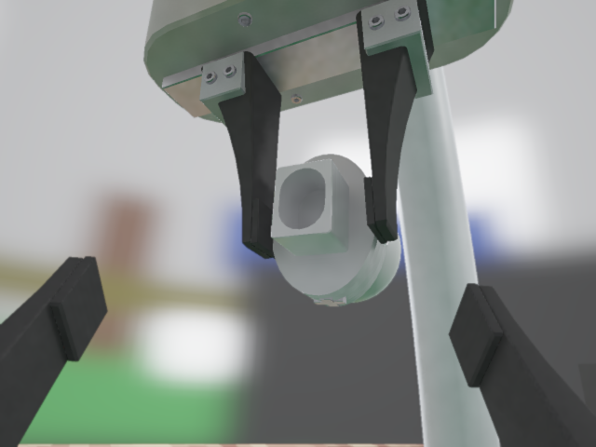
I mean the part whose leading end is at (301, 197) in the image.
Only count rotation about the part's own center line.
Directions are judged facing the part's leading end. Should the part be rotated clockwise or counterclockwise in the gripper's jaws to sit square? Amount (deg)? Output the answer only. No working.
Counterclockwise, 3.2°

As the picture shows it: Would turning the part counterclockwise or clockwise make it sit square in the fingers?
Counterclockwise

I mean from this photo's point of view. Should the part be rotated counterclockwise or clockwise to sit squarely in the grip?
Counterclockwise

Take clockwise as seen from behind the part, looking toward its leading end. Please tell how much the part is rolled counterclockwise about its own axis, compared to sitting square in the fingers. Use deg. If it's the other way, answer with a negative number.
+3.2
